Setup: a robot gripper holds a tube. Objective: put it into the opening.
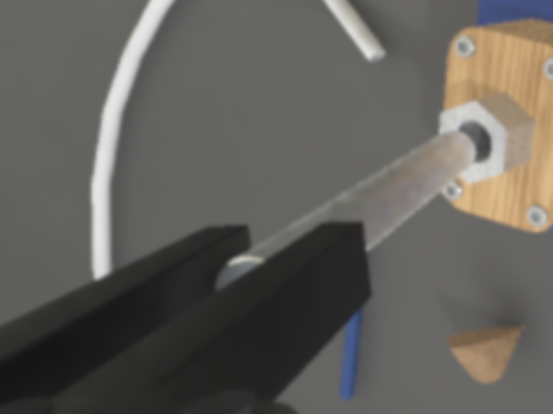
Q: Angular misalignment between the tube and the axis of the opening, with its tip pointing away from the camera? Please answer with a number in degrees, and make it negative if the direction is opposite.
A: 19
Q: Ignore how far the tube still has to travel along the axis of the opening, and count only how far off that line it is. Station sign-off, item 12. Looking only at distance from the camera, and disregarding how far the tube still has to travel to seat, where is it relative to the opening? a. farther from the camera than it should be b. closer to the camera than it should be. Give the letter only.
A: b
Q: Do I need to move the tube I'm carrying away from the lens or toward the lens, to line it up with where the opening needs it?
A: I need to move it away from the lens.
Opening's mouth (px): x=471, y=142
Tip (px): x=453, y=151
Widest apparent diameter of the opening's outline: 43 px
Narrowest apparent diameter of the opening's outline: 35 px
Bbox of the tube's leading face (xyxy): [431, 130, 475, 172]
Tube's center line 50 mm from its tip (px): x=366, y=213
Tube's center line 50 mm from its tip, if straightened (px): x=280, y=214
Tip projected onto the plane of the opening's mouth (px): x=478, y=142
